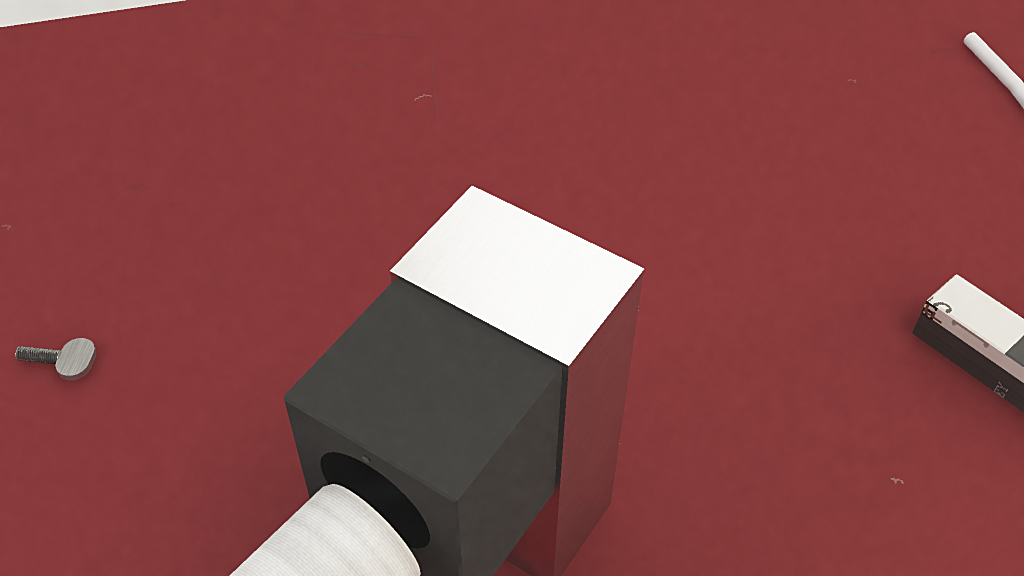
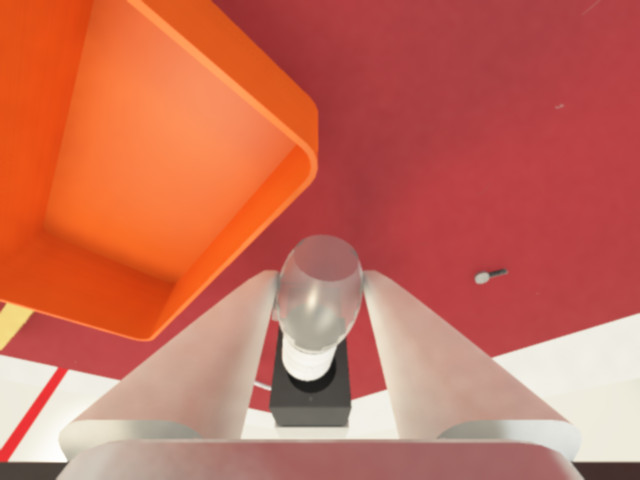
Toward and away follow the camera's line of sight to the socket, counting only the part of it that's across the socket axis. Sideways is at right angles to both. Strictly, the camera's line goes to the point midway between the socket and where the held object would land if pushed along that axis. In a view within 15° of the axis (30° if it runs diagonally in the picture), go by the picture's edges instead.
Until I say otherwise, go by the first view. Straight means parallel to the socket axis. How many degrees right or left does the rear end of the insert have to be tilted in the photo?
6° right.
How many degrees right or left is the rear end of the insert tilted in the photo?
6° left.
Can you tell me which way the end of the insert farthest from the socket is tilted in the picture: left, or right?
Left
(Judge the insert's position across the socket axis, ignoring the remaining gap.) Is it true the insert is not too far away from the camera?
No
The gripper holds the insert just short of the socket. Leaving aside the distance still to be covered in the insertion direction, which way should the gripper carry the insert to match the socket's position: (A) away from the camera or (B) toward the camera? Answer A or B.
B
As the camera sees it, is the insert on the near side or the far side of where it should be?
the far side
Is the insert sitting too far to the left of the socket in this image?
No
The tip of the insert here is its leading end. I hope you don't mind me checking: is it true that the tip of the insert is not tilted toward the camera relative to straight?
No
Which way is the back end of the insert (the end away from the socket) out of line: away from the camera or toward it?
Away from the camera
